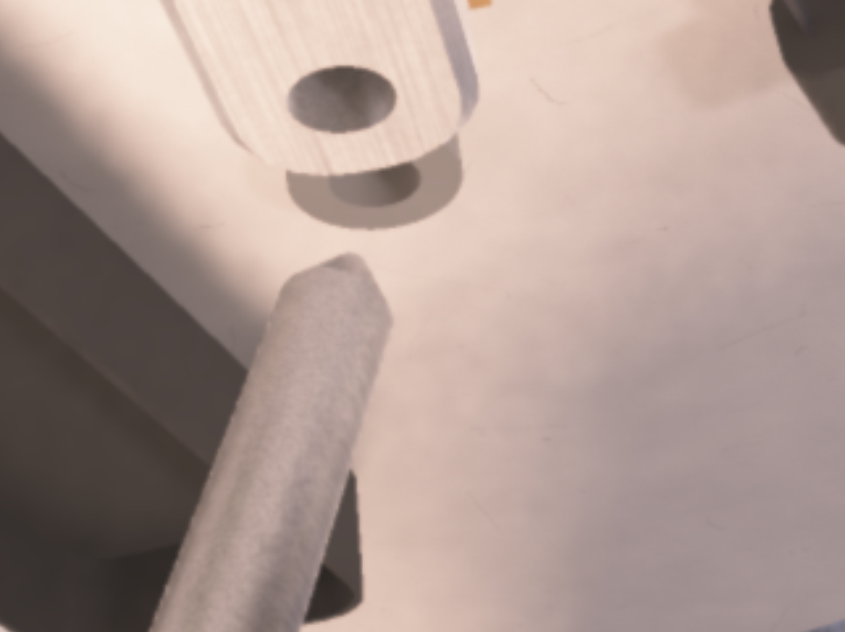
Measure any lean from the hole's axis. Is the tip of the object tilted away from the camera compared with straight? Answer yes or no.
yes
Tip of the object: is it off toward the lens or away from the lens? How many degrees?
Away from the lens, 14°
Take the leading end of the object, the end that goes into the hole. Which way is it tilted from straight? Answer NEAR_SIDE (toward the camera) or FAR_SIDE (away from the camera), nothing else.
FAR_SIDE
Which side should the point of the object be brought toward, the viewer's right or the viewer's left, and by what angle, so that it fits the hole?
The viewer's left, 16°
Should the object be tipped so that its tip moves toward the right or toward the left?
Its tip should move toward the left.
